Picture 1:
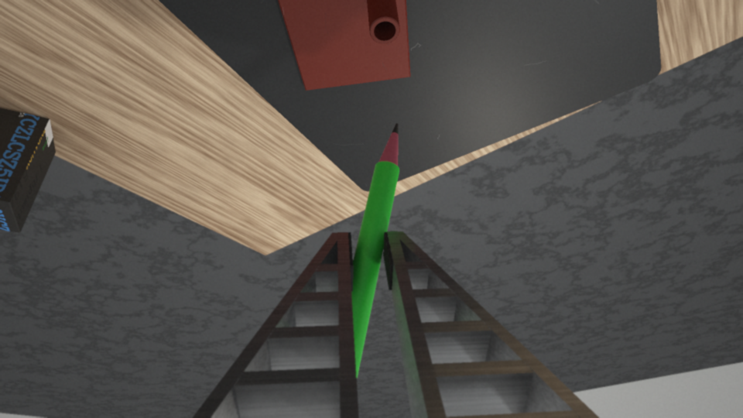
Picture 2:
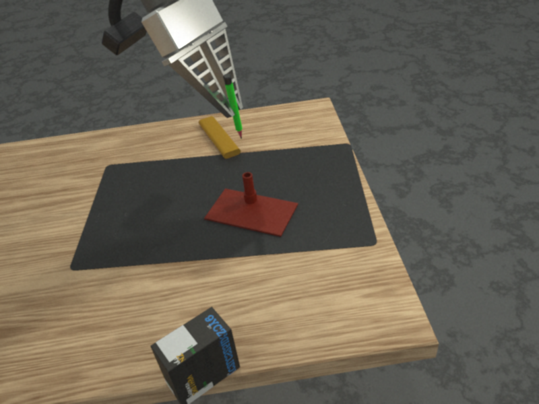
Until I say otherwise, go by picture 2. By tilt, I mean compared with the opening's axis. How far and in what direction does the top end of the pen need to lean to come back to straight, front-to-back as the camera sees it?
16° away from the camera
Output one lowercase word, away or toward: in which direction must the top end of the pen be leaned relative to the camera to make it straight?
away
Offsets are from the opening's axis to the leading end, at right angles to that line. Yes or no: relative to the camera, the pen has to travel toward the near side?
Yes
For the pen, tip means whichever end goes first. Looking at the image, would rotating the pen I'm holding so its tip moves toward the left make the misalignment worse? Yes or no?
No
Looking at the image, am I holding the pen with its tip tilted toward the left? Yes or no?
No
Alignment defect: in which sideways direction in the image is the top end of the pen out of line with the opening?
Left
